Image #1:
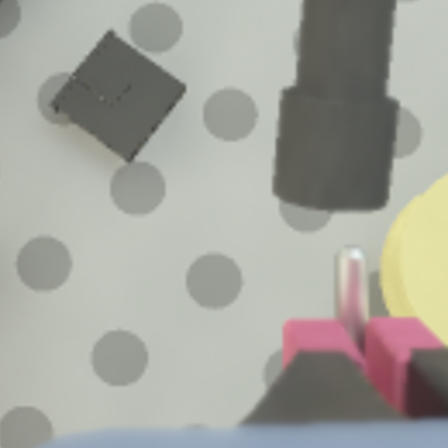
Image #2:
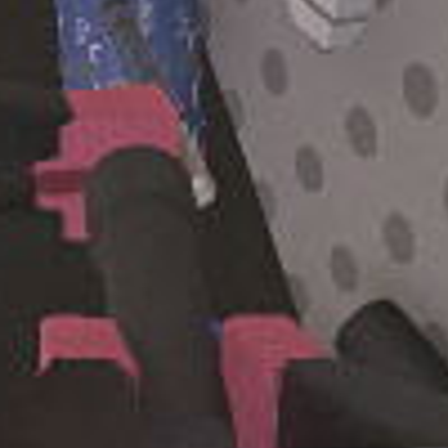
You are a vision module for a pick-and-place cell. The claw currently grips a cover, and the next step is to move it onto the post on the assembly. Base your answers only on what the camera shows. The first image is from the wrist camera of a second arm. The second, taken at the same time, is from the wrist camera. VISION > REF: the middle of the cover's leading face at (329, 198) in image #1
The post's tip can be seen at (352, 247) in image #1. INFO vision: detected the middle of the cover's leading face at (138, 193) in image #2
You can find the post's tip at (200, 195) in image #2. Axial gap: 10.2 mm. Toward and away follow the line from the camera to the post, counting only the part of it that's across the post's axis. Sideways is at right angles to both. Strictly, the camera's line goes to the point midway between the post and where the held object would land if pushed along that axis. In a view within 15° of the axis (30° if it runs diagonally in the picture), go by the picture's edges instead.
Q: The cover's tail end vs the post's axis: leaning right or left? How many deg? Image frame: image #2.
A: Left, 4°
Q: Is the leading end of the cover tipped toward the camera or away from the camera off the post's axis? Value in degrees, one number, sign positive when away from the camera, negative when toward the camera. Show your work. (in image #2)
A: If it were straight, the cover would be seen about 23° from end-on
It's seen about 28° from end-on
Its tail end leans 28 - 23 = 5° away from the camera, so its leading end points toward the camera
Final answer: -5
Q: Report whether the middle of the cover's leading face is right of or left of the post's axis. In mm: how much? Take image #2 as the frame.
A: Left, 9.2 mm
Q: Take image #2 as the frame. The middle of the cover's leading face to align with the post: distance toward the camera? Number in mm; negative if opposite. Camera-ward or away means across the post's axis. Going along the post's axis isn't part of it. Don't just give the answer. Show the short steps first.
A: Image #2: leading end at (138, 193), post at (200, 195)
Image #1: leading end at (329, 198), post at (352, 247)
Let g be the gap along the axis, d the offset away from image #2's camera, and s the offset to the right in image #2
s ≈ -9.2 mm
In image #2 it looks -4.2 mm out along the axis: 0.41 g + 0.91 d + 0.04 s = -4.2
In image #1 it looks 7.1 mm out along the axis: 0.97 g + 0.11 d + 0.2 s = 7.1
Solving: g = 10.2 mm, d = -8.8 mm
Final answer: -8.8
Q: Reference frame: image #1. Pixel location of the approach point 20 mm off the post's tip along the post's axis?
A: (352, 121)
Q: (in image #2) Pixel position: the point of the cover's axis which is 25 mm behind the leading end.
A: (152, 276)
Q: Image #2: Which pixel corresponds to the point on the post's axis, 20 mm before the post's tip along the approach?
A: (223, 244)
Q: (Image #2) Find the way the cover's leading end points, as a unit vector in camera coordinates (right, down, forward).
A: [0.03, -0.47, 0.88]
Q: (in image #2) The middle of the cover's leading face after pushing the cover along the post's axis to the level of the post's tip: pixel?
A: (129, 169)
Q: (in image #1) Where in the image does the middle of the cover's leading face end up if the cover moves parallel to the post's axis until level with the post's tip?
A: (329, 266)
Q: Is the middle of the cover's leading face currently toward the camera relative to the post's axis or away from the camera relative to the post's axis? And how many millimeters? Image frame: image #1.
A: Toward, 12.2 mm
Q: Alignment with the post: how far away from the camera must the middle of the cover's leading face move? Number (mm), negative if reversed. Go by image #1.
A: 12.2
